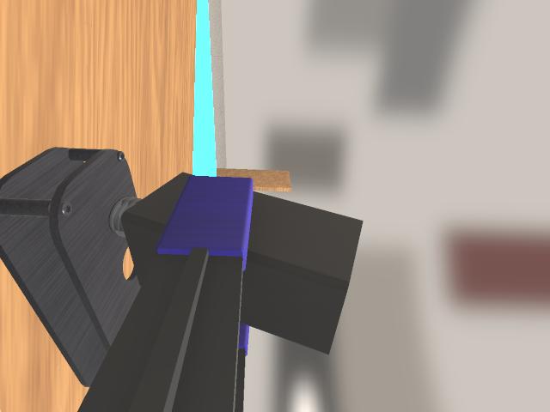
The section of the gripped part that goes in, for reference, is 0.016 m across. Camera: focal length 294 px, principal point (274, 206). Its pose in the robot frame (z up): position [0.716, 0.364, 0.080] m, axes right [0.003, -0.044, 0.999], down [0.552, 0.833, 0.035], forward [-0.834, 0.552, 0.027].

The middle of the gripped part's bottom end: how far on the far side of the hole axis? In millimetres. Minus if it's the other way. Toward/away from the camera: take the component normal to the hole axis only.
-20.6
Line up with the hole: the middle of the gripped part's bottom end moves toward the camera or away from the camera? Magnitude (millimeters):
Away, 20.6 mm
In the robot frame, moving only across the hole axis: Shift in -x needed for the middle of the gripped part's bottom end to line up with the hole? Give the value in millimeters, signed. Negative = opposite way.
3.1
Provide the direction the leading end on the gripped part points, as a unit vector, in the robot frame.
[-0.36, -0.01, -0.93]
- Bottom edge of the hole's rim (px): (130, 281)
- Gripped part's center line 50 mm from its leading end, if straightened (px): (254, 219)
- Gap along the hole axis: 4.5 mm
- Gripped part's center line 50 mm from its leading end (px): (242, 252)
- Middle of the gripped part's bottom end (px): (124, 215)
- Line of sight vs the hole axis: 66°
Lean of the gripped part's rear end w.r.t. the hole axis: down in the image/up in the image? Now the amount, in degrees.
Down, 14°
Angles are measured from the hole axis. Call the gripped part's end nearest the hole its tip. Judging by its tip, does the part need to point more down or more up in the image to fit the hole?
down
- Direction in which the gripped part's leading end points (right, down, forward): [-0.93, -0.24, 0.27]
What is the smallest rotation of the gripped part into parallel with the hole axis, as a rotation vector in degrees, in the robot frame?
[1, -21, 0]
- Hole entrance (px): (132, 261)
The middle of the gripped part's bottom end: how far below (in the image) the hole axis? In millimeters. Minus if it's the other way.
-18.9
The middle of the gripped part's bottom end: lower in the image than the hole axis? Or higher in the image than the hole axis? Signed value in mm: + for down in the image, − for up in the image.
-18.9
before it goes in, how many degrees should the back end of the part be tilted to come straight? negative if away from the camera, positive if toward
-16°
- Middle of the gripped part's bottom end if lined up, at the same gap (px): (142, 262)
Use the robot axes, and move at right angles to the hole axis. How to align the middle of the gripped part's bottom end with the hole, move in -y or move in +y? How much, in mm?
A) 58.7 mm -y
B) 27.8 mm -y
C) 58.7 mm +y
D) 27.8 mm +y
D
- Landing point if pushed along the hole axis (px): (112, 214)
